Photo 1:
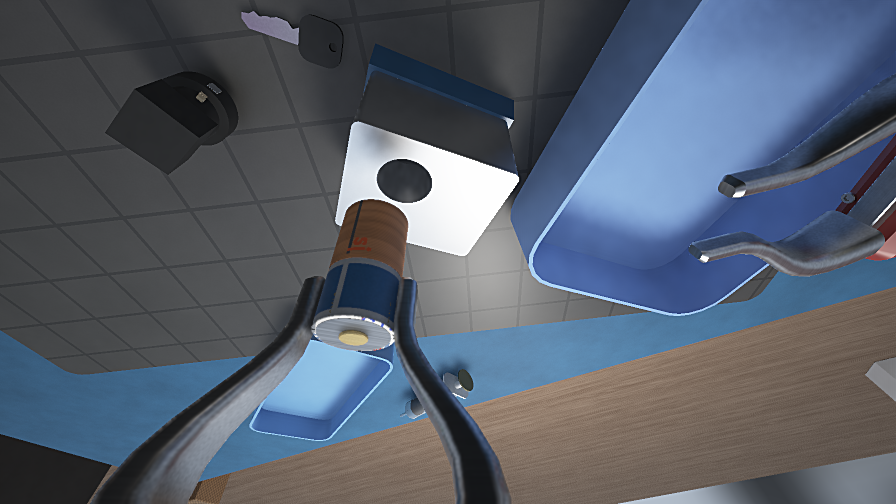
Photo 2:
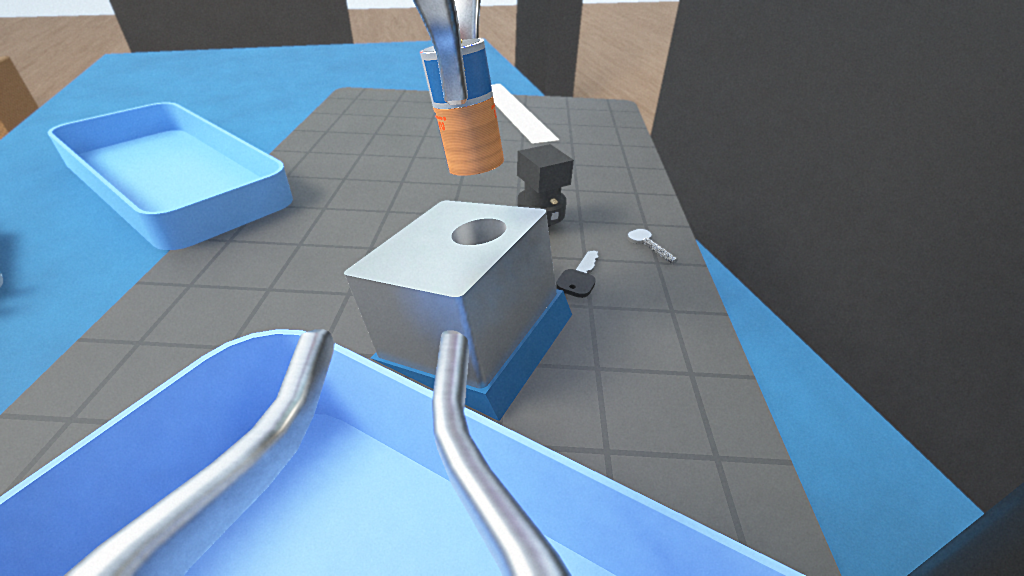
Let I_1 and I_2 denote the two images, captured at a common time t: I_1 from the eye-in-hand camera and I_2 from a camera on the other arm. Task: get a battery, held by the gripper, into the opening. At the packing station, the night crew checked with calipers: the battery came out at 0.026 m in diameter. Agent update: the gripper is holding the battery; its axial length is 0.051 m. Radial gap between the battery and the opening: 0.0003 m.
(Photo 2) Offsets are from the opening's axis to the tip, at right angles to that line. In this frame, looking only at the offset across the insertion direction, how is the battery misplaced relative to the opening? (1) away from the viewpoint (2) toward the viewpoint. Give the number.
1
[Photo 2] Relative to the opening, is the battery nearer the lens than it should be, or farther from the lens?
Farther
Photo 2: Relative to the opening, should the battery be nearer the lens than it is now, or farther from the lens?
Nearer
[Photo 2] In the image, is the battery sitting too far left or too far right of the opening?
Right
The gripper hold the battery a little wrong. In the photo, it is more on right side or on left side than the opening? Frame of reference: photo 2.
Right side
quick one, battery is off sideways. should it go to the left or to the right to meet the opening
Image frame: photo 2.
to the left
